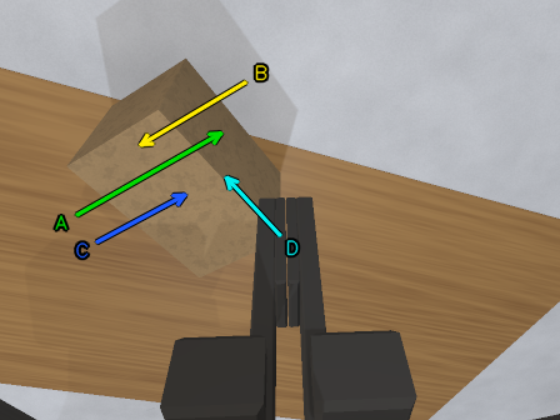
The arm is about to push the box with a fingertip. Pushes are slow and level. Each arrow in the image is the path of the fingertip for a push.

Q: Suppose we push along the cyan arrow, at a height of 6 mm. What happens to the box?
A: It slides along with almost no turn.
